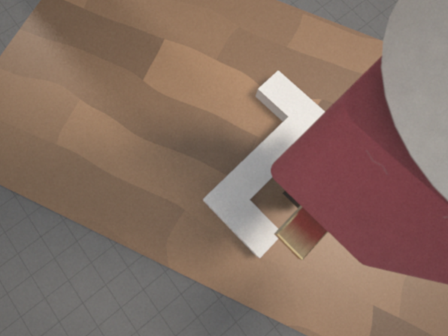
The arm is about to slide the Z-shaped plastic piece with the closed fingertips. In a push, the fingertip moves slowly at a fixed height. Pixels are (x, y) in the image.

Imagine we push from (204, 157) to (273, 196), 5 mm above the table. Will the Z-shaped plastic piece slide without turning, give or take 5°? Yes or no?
No
